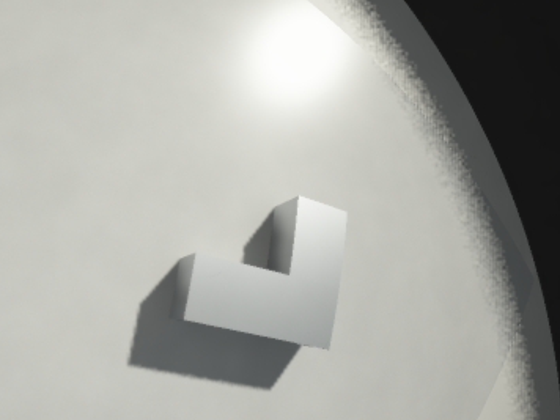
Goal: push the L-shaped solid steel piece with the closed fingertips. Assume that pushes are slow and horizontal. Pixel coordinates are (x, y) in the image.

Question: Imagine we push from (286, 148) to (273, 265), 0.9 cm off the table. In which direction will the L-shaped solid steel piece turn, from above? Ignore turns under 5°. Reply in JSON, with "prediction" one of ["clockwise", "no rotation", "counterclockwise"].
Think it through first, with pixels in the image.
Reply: In the image, it goes mostly down.
The center of mass is at (273, 283).
The push's line passes through the center of mass.
Pushing down, through the center of mass, slides it with almost no turn.
Answer: {"prediction": "no rotation"}
